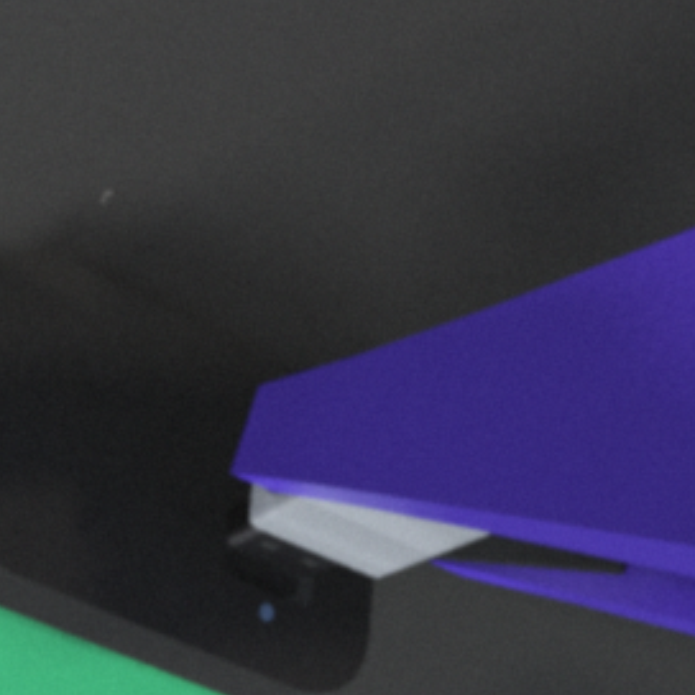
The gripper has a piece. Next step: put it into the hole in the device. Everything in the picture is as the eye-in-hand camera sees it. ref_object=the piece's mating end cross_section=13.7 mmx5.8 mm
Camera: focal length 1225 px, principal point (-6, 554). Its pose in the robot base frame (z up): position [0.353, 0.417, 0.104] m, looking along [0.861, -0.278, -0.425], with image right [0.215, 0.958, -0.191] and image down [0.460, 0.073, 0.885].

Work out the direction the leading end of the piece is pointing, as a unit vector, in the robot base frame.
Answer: [0.76, -0.66, 0.00]
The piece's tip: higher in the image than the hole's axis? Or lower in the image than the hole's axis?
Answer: Higher
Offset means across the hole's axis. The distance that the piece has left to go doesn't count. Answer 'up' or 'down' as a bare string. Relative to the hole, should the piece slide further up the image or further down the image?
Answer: down
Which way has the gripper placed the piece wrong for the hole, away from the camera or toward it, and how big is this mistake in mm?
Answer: Toward the camera, 4.5 mm.
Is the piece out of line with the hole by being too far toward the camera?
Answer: Yes
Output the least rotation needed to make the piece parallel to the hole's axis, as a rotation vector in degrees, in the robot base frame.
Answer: [0, 0, 0]
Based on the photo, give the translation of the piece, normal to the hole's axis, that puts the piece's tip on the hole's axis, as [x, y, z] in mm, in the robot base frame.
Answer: [3.6, 4.2, -0.5]
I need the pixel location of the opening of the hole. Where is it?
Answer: (269, 570)
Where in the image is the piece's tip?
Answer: (270, 541)
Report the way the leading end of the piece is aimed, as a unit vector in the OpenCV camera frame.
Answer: [-0.47, 0.30, 0.83]
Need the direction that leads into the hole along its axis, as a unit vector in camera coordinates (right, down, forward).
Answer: [-0.47, 0.30, 0.83]
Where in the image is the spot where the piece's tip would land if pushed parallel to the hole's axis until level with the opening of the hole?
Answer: (234, 558)
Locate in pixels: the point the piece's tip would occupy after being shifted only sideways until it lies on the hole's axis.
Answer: (306, 554)
